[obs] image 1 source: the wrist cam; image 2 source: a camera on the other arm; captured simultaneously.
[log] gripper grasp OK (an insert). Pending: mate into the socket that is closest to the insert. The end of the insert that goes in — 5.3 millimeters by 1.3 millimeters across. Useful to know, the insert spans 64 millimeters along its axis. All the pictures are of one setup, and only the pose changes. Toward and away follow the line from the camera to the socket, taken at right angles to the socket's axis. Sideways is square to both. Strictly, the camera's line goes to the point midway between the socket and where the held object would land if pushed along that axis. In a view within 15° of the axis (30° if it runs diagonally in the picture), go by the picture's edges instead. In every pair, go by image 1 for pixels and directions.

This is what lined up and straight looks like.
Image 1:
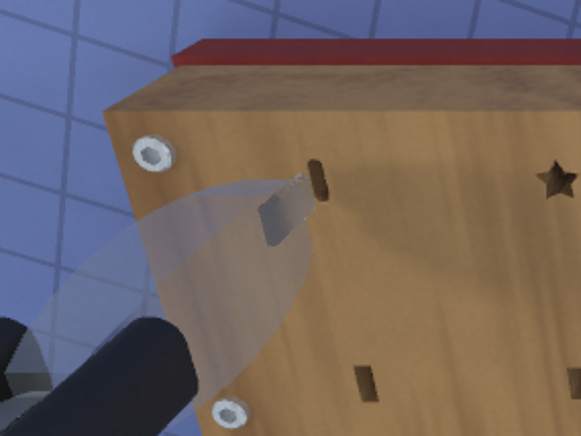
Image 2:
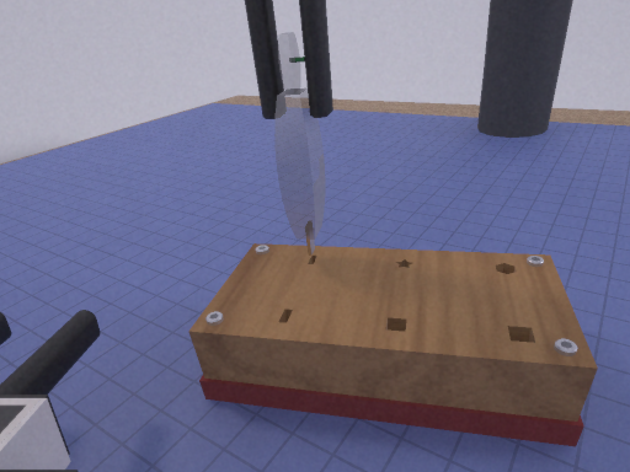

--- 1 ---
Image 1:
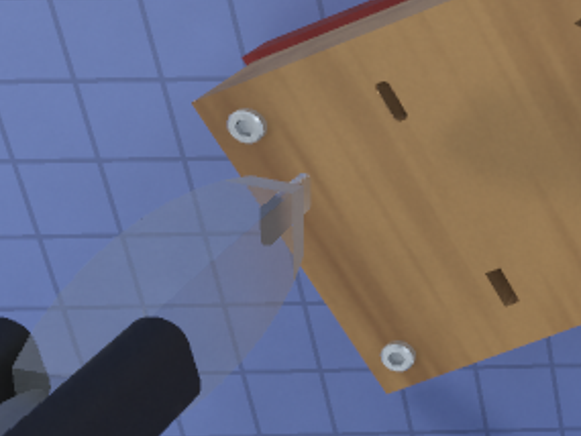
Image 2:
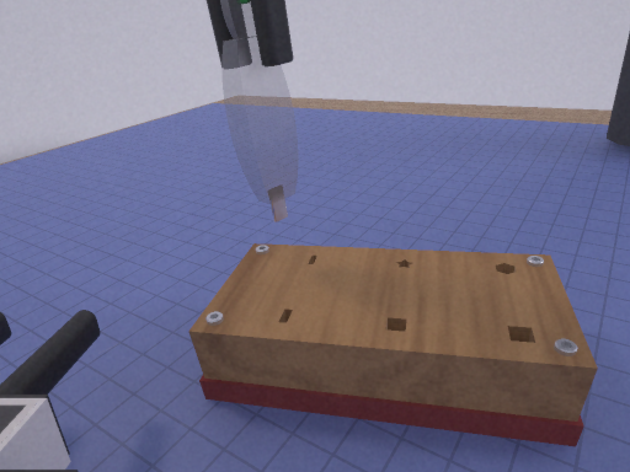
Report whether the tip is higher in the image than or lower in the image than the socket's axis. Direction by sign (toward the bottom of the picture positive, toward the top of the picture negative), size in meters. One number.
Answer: 0.0060
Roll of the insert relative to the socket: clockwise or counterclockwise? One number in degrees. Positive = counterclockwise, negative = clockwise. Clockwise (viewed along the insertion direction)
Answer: -33
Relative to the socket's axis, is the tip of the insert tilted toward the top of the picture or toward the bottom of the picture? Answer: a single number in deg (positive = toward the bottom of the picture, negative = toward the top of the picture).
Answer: -1
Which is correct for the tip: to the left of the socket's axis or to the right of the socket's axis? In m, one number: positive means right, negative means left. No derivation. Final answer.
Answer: -0.0060
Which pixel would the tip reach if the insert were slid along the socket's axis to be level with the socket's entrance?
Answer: (355, 143)
